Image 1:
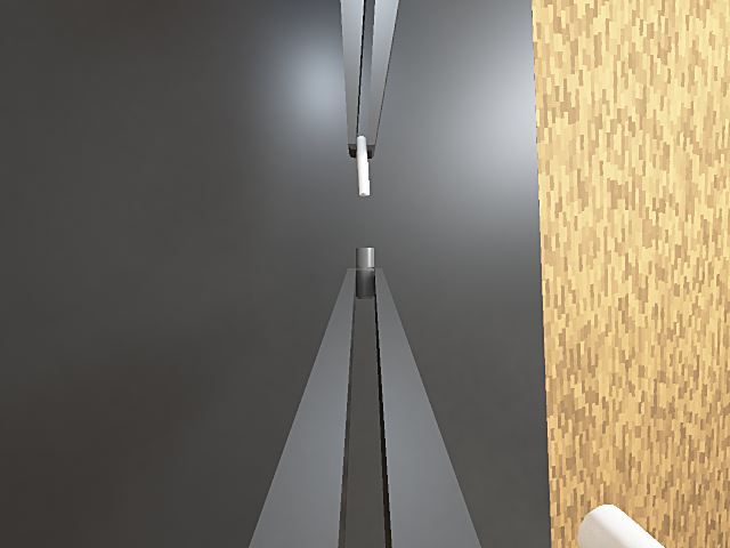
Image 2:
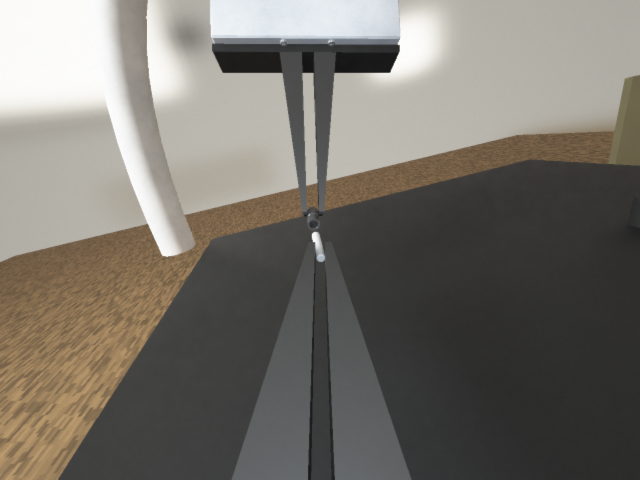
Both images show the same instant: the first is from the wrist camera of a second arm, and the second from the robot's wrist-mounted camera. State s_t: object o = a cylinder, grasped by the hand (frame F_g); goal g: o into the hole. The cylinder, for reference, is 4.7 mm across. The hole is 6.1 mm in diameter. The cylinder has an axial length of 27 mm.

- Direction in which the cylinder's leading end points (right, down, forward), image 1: [0.06, 1.00, -0.02]
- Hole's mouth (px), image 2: (313, 224)
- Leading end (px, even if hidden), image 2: (315, 235)
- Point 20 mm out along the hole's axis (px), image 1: (365, 206)

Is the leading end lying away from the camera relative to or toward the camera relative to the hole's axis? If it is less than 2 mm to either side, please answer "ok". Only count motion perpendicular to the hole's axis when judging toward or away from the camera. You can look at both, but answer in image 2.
Toward

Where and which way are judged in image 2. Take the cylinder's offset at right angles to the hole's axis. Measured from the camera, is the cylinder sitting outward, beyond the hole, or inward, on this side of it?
Inward
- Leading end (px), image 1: (364, 195)
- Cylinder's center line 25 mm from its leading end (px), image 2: (320, 256)
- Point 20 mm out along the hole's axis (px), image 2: (315, 238)
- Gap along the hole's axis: 2.4 cm
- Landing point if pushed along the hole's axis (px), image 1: (364, 247)
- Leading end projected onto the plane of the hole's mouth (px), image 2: (314, 218)
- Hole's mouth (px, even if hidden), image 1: (365, 248)

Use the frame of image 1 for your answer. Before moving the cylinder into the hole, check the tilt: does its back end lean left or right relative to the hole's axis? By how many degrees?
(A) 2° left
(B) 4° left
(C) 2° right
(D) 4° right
B
